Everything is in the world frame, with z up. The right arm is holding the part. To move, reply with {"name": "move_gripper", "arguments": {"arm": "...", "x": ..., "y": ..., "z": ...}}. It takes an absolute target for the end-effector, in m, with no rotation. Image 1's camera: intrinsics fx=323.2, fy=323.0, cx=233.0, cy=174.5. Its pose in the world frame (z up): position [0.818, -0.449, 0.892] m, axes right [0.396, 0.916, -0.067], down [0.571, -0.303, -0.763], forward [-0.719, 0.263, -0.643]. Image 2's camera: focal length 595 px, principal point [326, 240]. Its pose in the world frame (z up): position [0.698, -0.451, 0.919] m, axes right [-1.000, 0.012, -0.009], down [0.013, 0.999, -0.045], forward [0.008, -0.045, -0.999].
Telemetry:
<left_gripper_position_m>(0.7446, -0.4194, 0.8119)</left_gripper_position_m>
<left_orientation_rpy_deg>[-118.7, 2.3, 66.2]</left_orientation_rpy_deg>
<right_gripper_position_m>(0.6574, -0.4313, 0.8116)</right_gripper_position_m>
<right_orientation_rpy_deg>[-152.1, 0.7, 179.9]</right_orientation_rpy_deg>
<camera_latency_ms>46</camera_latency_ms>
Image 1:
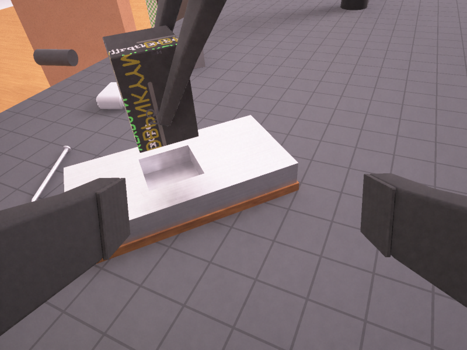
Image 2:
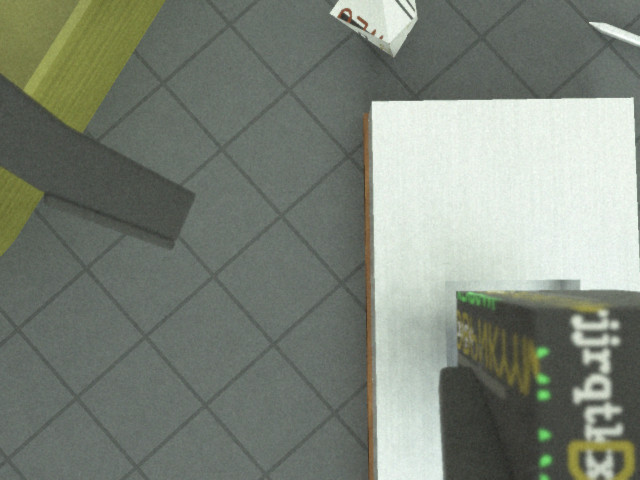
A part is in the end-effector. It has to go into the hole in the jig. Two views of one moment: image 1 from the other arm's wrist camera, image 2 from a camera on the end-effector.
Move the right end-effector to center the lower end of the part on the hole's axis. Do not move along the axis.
{"name": "move_gripper", "arguments": {"arm": "right", "x": 0.6531, "y": -0.4317, "z": 0.8116}}
